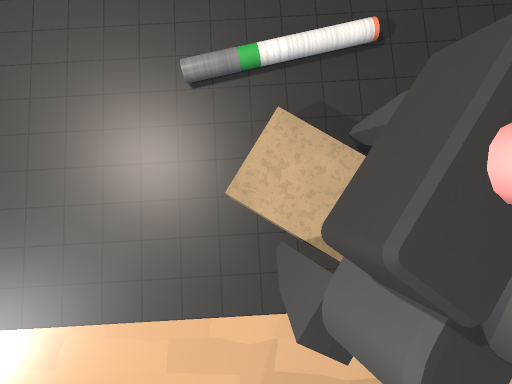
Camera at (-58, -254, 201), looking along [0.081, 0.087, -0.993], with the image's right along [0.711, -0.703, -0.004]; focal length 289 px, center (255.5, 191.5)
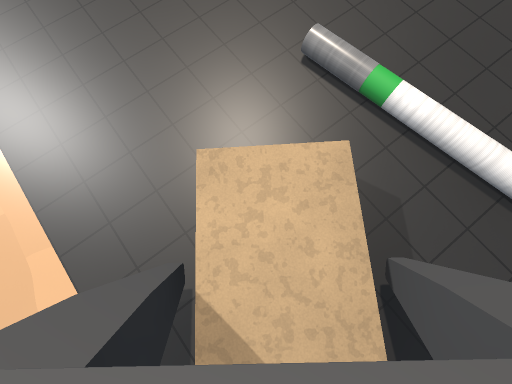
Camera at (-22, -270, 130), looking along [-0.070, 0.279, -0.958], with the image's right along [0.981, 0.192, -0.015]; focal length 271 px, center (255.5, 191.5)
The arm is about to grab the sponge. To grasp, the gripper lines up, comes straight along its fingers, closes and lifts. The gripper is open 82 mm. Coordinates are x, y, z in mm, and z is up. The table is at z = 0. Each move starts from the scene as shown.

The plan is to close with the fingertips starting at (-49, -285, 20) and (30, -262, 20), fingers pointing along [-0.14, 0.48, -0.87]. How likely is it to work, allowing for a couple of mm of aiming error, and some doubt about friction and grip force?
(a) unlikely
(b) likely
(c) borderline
b

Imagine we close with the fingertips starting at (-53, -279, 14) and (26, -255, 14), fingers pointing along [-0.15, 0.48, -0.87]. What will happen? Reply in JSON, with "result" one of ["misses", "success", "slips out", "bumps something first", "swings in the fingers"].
{"result": "success"}

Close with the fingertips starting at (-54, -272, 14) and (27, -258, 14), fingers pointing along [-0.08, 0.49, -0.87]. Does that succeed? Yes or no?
Yes

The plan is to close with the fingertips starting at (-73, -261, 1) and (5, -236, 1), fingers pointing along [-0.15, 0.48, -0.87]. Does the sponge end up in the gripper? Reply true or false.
false

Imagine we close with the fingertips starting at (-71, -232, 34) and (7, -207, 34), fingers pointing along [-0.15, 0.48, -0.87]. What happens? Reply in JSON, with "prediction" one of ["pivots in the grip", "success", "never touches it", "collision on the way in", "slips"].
{"prediction": "never touches it"}

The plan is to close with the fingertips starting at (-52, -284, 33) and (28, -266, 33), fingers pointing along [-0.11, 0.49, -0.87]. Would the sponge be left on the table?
Yes
